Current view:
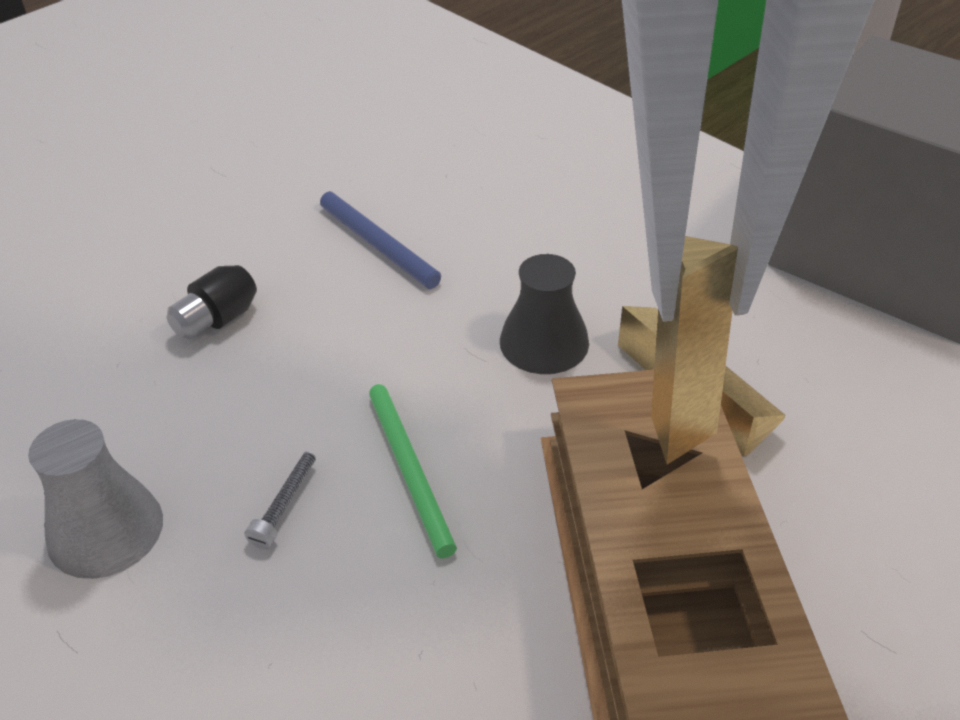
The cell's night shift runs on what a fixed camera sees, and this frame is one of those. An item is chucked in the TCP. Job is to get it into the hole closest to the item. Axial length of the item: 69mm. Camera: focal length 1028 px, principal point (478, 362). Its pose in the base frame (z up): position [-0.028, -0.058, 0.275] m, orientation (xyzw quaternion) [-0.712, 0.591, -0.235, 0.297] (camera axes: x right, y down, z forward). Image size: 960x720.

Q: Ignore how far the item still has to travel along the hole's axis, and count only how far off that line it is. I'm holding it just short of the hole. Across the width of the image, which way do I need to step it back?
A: To the left.

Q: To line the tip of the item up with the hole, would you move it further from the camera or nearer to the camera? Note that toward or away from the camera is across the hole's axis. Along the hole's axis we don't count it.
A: Nearer

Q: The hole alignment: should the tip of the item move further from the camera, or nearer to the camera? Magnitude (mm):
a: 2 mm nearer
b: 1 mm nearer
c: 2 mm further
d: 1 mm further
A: a

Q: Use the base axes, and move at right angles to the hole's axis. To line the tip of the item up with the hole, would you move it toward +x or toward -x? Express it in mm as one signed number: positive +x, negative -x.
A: -2

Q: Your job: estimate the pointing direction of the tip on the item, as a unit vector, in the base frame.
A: [-0.07, -0.06, -1.00]

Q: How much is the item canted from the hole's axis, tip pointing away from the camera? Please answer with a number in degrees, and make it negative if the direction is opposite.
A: 1

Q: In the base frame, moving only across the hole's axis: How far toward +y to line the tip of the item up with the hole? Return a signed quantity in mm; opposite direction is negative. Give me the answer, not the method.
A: 6

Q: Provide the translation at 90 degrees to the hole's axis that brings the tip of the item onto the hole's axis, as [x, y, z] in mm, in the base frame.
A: [-1.9, 5.7, 0.0]

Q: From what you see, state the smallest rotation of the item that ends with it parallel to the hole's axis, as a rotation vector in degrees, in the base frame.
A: [2, 1, 0]

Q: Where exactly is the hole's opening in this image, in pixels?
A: (656, 456)

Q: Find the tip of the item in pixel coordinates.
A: (677, 440)

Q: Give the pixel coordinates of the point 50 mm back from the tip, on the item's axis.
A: (690, 308)

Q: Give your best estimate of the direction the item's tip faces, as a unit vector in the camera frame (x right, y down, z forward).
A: [0.06, 0.75, 0.65]

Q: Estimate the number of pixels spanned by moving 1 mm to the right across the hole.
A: 3.4

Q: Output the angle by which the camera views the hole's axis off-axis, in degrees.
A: 44°

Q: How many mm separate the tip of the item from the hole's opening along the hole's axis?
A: 6 mm

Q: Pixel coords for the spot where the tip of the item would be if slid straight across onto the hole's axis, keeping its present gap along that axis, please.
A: (658, 442)
